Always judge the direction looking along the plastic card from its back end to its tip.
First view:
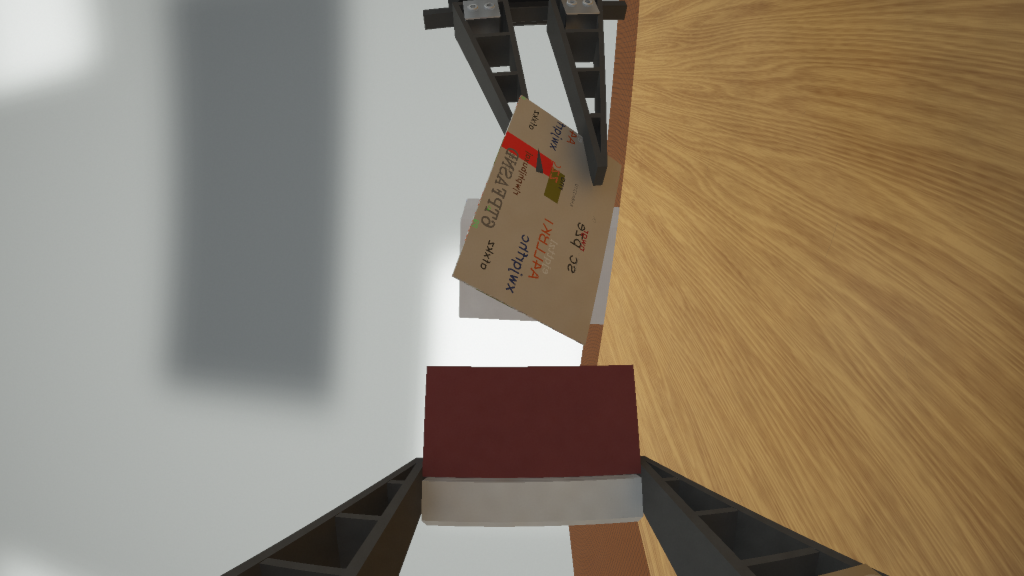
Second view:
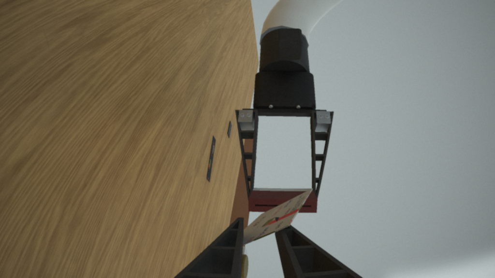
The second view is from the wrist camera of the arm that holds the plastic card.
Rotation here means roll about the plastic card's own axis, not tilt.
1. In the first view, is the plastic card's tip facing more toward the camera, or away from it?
toward
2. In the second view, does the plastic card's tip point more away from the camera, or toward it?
away
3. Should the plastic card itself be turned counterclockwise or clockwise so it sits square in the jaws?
clockwise
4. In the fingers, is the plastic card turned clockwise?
no
